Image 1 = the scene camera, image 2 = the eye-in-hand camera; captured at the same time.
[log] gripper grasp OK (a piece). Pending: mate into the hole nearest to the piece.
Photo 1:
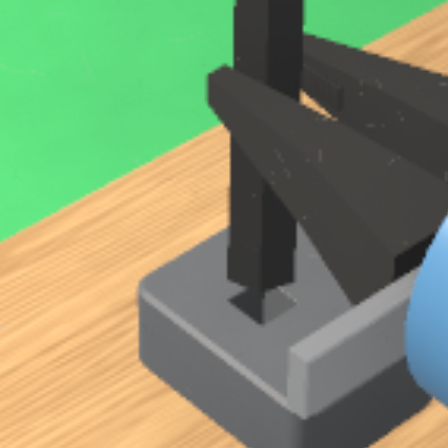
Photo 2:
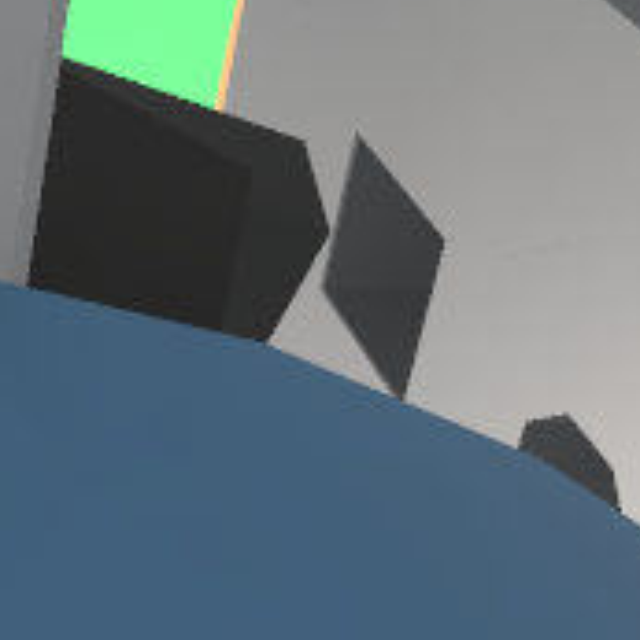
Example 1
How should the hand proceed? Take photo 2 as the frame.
Swing the piece's rear end 20° down in the image and 4° closer to the camera, pivoting on its tip. Move the piece 0.6 mm down in the image and 0.8 mm closer to the camera. Then slide it straight in.
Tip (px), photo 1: (260,281)
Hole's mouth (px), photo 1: (263,301)
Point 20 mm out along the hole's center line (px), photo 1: (264,237)
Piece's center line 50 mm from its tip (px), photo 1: (267,76)
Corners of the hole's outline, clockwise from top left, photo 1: (227,300), (264,277), (298,302), (262,326)
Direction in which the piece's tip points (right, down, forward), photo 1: [-0.03, 0.94, 0.33]
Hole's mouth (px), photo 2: (378,266)
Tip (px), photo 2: (276,256)
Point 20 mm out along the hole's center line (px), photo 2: (53,262)
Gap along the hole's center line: 5.8 mm
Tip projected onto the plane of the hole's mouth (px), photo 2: (371,257)
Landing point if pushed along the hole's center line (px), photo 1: (260,299)
